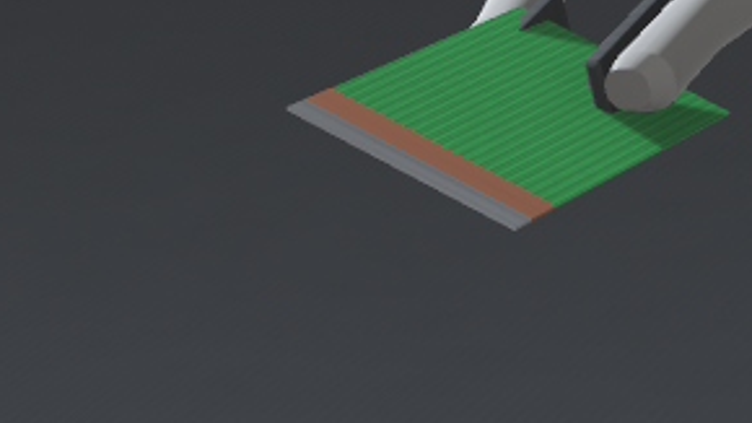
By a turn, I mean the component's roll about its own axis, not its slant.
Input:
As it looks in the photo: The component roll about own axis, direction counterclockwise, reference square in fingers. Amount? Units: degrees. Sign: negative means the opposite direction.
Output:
-30.6
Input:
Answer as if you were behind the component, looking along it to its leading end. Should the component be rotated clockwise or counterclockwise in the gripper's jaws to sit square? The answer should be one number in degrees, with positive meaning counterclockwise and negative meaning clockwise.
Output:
-30.6
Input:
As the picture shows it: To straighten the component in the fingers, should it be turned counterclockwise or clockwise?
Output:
Counterclockwise
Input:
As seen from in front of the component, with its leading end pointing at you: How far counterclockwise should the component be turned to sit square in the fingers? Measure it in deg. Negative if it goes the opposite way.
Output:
30.6
